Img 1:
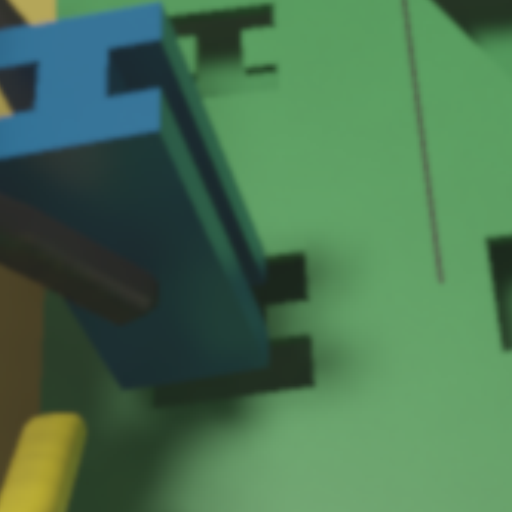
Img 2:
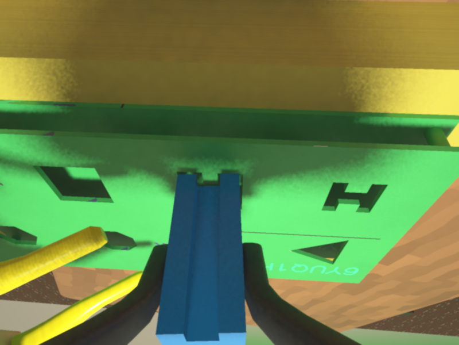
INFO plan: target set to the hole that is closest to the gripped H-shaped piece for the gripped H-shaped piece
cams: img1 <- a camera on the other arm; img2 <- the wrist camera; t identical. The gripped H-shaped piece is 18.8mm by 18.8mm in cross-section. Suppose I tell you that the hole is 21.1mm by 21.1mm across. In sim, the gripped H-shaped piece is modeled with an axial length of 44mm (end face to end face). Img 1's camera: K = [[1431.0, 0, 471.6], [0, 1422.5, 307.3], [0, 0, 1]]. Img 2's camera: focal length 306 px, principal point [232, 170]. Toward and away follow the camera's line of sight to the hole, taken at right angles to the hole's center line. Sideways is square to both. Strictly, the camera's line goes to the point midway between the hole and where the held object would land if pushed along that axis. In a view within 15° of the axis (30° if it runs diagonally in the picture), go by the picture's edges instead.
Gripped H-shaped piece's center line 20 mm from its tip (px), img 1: [146, 223]

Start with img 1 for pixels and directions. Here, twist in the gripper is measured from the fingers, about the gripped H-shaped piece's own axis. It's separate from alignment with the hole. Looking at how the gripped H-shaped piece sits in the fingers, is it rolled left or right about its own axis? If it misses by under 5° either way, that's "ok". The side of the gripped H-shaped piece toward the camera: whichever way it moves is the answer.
ok
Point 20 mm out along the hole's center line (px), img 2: [204, 246]
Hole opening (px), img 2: [211, 191]
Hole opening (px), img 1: [229, 327]
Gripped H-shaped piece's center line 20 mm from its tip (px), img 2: [208, 248]
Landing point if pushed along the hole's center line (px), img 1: [200, 330]

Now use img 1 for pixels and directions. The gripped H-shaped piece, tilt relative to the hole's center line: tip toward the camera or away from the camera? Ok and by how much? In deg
6° toward

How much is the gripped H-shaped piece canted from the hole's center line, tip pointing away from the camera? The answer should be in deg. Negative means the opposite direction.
-6
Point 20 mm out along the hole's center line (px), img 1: [197, 243]

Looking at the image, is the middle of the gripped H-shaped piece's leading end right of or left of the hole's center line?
Left

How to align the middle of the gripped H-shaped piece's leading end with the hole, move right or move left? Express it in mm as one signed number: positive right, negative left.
4
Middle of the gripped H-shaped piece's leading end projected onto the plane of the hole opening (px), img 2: [211, 185]

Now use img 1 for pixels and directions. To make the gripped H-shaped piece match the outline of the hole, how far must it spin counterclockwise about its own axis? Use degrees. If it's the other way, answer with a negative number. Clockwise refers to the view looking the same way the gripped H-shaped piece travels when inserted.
0

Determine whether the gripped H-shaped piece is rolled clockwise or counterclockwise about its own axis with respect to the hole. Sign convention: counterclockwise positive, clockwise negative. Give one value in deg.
0
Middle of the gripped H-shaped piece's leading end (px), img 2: [210, 193]
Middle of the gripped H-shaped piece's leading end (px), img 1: [195, 318]
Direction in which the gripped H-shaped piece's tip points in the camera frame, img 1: [0.13, 0.57, 0.81]

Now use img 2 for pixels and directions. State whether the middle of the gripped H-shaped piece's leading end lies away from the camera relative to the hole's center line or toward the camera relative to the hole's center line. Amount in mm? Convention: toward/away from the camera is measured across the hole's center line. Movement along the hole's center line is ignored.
4 mm toward

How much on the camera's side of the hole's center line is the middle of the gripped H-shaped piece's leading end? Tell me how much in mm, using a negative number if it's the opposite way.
4
